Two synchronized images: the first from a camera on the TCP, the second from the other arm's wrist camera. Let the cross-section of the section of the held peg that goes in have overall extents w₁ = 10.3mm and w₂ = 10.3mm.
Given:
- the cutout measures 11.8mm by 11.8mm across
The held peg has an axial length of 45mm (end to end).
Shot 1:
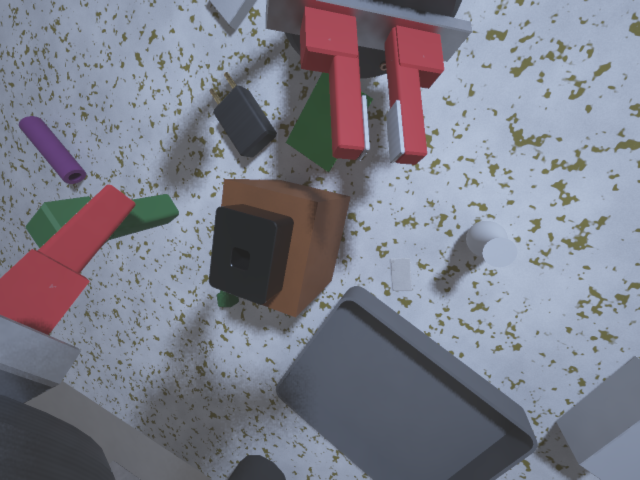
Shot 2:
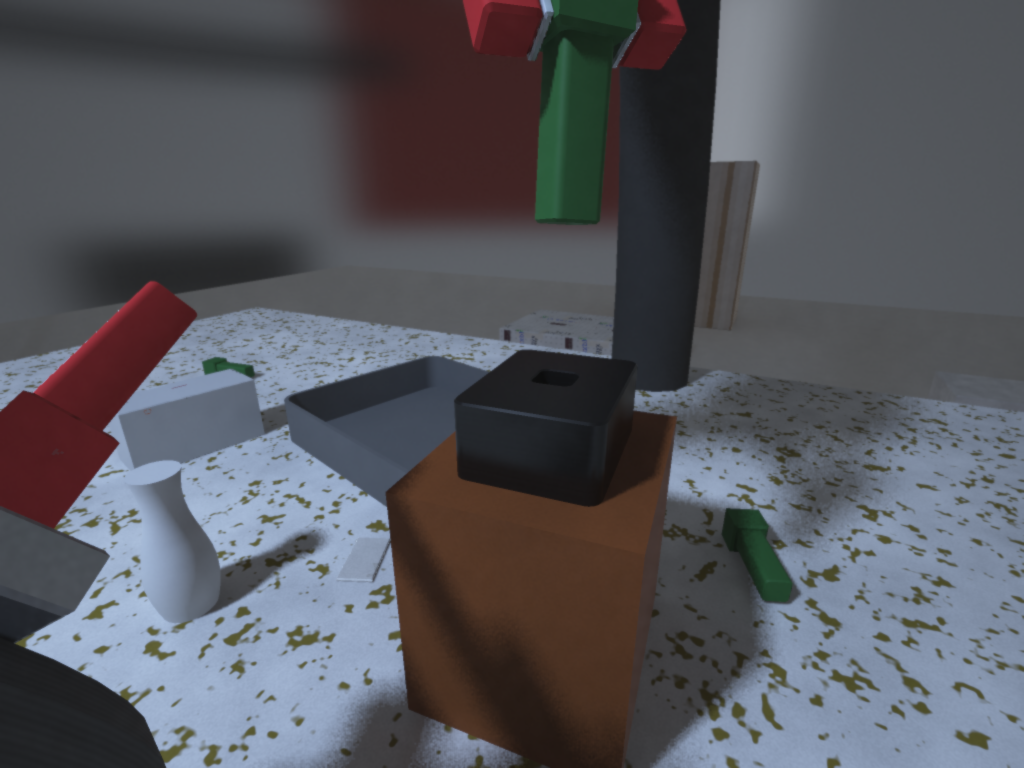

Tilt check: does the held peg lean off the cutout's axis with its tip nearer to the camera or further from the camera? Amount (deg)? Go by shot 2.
6° nearer
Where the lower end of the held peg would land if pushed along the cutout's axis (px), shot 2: (559, 426)
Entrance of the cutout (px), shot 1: (239, 259)
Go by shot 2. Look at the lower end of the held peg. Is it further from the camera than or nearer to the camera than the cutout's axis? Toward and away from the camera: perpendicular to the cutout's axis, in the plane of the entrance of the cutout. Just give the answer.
Nearer
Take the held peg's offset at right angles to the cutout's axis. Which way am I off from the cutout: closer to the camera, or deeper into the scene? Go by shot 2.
Closer to the camera.
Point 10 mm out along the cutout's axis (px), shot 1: (229, 263)
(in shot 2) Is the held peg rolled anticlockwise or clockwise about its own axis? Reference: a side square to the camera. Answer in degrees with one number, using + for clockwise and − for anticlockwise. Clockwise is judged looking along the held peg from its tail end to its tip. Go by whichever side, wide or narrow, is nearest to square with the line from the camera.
-26
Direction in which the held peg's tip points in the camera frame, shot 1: [0.35, -0.30, 0.89]
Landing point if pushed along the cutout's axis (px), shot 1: (230, 202)
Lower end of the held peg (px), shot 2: (566, 223)
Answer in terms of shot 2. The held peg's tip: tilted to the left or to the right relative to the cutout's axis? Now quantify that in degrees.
2° left
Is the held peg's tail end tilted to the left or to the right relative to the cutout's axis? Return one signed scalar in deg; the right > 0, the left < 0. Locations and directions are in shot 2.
2
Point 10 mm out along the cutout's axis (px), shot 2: (556, 343)
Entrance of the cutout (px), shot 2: (555, 377)
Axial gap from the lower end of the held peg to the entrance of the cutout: 43.5 mm
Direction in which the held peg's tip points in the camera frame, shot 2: [-0.04, 0.96, 0.26]
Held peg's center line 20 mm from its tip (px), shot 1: (124, 218)
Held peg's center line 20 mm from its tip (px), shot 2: (573, 109)
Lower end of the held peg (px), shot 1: (167, 208)
